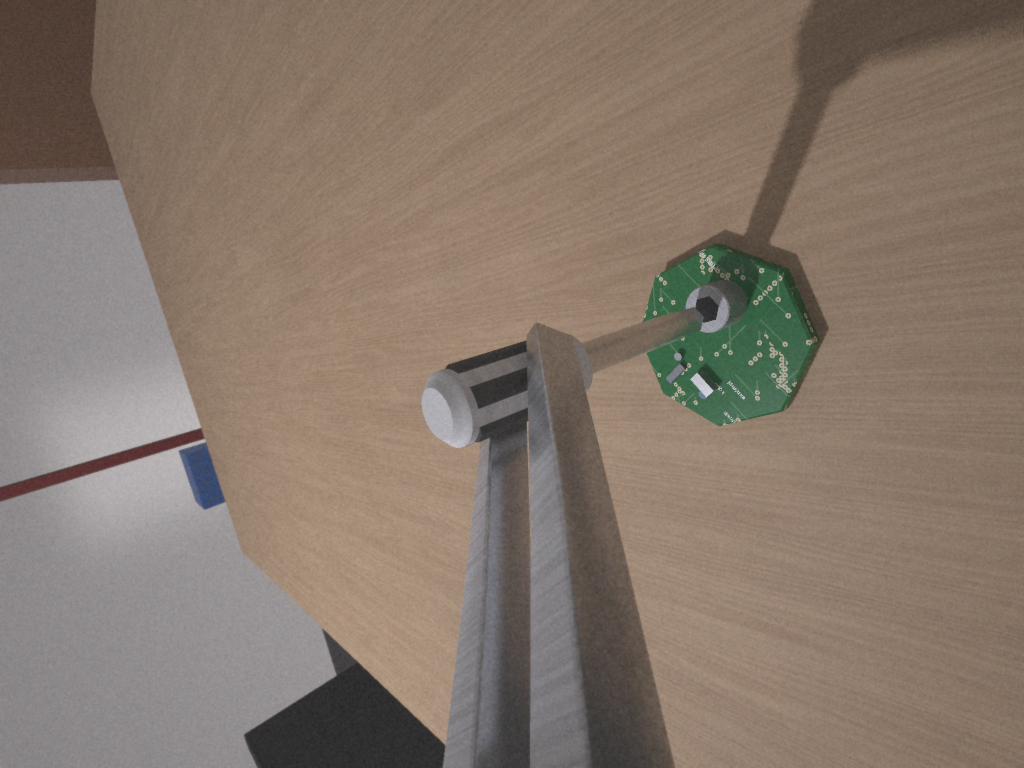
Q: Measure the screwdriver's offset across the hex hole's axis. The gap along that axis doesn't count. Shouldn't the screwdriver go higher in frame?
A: Yes

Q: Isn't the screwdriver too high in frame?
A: No

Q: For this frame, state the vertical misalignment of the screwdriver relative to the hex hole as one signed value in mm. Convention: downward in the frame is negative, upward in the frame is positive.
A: -1.6 mm

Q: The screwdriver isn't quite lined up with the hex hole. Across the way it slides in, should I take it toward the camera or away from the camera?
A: toward
